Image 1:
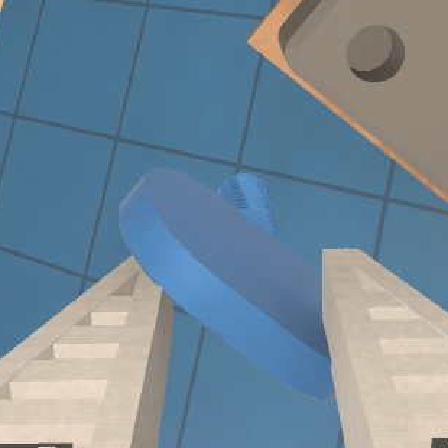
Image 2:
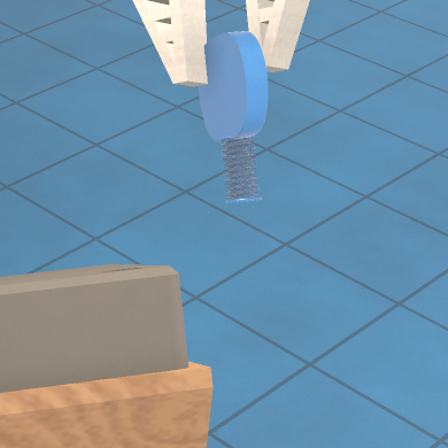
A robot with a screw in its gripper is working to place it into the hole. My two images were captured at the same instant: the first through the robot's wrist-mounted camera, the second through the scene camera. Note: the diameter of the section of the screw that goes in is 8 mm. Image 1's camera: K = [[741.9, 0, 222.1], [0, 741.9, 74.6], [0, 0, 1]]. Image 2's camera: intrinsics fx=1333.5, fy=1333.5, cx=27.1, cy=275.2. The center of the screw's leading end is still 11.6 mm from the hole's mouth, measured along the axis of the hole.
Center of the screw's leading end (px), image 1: (243, 199)
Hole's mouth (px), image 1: (375, 54)
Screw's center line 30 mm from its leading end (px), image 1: (245, 301)
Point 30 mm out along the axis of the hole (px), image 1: (424, 95)
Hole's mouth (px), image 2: (121, 269)
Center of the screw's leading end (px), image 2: (243, 201)
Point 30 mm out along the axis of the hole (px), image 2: (106, 130)
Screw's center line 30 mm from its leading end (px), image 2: (229, 62)
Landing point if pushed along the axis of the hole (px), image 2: (249, 255)
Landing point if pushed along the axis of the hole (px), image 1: (242, 173)
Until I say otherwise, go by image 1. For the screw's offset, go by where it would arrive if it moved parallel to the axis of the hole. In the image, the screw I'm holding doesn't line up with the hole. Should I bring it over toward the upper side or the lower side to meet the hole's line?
upper
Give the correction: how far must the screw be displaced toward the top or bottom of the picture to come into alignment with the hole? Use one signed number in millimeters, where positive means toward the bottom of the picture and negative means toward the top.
-19.1 mm
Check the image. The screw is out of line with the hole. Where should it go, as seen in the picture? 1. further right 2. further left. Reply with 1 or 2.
1
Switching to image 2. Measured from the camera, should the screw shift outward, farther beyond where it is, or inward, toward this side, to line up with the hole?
Inward
